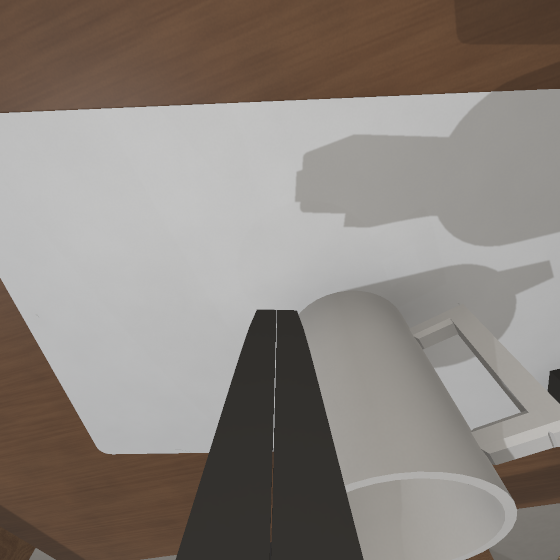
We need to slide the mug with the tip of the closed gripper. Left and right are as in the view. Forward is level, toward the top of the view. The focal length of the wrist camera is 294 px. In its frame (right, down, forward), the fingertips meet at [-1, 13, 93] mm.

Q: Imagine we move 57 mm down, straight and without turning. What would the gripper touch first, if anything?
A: Nothing

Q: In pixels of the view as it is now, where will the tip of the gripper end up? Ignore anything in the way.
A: [278, 248]

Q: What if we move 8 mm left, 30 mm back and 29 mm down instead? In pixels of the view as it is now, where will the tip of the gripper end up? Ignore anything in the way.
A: [260, 335]

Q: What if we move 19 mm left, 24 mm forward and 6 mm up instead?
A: [203, 260]

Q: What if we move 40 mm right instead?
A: [403, 320]

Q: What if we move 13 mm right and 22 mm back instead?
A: [312, 370]
